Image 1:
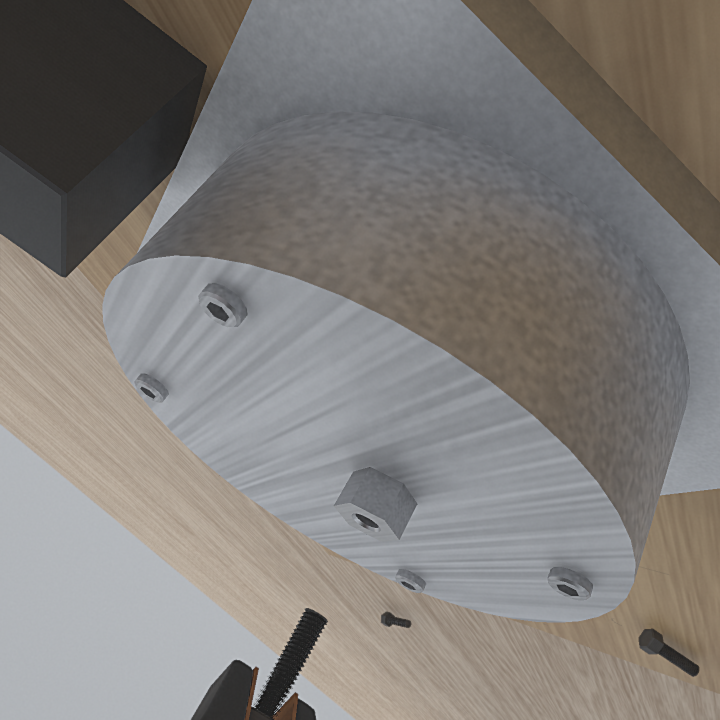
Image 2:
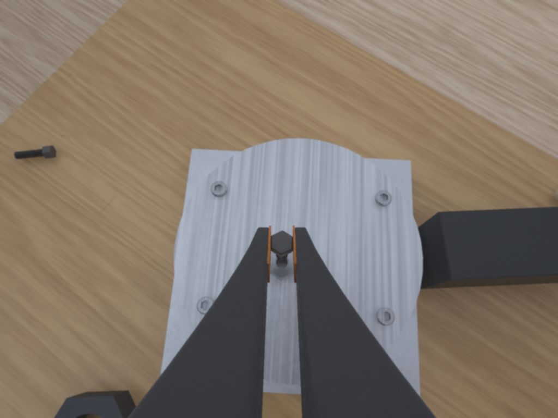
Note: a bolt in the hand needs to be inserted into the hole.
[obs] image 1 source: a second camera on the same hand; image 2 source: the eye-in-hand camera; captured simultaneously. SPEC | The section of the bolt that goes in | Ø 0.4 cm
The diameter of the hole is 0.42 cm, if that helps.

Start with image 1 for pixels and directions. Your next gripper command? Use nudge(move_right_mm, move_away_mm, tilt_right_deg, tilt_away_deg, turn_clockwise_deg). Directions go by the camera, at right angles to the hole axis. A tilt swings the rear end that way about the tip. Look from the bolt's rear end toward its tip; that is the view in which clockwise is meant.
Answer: nudge(0.0, 0.1, 0, 0, 0)
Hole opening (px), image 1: (366, 522)
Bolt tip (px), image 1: (316, 614)
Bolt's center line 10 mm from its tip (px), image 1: (281, 680)
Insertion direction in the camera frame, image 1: [0.47, -0.74, 0.49]
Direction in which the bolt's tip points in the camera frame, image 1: [0.47, -0.74, 0.49]
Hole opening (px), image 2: (281, 262)
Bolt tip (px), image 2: (281, 254)
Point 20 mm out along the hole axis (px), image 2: (281, 251)
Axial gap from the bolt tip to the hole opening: 15.7 mm
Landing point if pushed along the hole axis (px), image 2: (281, 262)
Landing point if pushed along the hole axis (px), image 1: (366, 522)
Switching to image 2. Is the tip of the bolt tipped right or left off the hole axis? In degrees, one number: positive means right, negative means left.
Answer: 0.0
